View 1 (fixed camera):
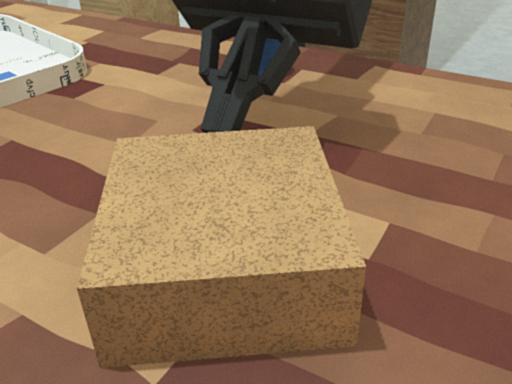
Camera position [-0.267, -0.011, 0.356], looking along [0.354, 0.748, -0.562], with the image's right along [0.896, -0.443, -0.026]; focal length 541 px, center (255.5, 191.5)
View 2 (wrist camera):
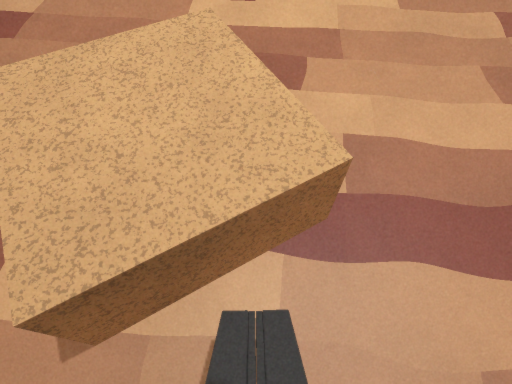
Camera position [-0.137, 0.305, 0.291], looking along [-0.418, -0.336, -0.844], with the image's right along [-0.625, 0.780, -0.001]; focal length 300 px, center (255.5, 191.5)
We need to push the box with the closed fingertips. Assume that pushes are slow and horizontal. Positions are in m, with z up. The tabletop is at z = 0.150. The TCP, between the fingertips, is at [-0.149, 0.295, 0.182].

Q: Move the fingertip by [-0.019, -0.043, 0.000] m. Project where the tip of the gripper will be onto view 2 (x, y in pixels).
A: [202, 217]

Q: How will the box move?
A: It slides along with almost no turn.
